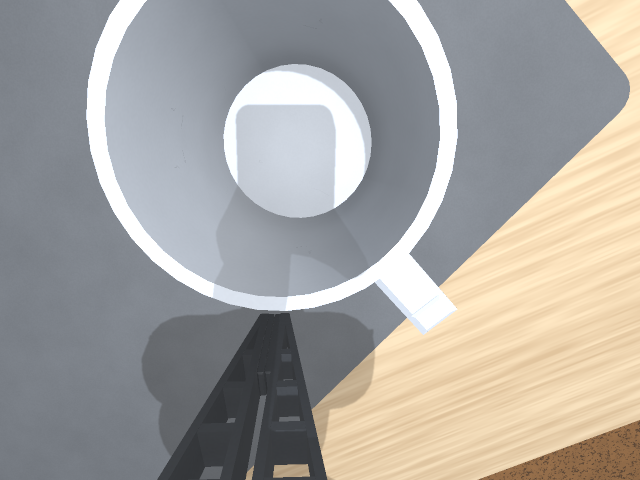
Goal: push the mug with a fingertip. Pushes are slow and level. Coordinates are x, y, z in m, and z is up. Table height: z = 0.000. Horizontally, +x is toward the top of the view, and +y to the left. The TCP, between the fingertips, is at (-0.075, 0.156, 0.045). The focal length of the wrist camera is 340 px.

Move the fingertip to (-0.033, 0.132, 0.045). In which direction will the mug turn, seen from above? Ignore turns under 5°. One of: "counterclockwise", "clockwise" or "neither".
counterclockwise

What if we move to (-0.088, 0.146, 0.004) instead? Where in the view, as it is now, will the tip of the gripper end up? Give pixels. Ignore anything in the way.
(305, 307)

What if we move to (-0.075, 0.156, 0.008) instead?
(284, 286)

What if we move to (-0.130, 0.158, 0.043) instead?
(276, 435)

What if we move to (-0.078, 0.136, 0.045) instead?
(327, 330)
